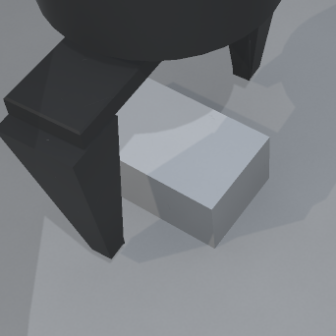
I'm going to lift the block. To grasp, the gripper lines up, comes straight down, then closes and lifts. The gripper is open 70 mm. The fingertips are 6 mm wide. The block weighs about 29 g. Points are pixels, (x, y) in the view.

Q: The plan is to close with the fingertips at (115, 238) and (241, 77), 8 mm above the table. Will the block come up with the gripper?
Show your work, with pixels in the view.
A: Way in: clear.
The fingers overlap it by 12 mm from their tips.
Width at the pads: 29 mm
Once gripped, the pads press on it head-on.
Weight: about 29 g
Center of mass: (165, 152), 4 mm horizontally from the middle of where it's gripped
The pads can hold that.
Answer: Yes
